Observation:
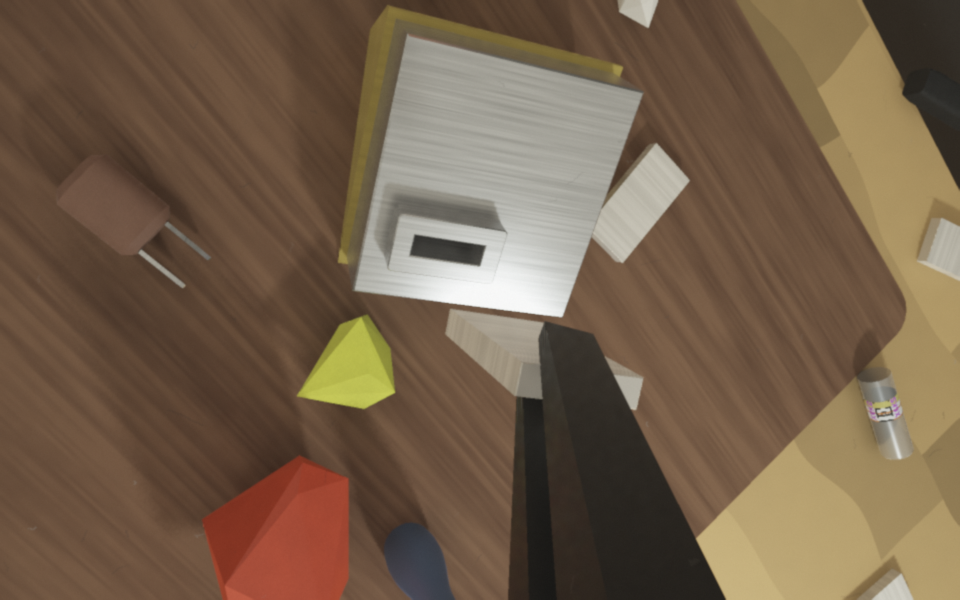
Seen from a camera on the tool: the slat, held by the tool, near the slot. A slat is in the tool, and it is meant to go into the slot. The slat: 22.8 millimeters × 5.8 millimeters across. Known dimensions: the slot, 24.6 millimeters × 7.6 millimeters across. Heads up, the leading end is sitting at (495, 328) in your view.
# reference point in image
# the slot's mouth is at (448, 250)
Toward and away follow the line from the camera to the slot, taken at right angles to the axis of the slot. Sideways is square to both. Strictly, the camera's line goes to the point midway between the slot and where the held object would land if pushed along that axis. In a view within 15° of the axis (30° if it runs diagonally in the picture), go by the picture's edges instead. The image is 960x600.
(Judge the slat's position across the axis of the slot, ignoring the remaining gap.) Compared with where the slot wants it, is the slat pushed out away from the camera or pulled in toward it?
Pulled in
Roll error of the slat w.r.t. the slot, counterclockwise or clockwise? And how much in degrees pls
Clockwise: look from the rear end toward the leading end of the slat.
Clockwise, 1°
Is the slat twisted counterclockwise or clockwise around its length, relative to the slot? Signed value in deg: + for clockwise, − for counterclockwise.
1
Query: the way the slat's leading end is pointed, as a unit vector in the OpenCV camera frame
[-0.29, -0.17, 0.94]
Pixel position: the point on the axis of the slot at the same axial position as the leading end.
(511, 394)
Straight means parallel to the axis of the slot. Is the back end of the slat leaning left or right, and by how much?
Right, 11°
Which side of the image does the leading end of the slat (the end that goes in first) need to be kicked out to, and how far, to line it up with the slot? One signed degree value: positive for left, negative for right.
-11°
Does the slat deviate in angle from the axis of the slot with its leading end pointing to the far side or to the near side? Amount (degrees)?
Far side, 16°
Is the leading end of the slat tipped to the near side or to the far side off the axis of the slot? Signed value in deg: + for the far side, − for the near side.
16
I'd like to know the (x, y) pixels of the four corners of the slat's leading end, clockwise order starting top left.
(449, 308), (543, 322), (538, 346), (445, 333)
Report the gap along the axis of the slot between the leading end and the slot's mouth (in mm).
81 mm
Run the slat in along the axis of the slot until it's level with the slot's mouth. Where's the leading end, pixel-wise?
(433, 197)
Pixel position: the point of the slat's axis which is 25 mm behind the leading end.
(534, 354)
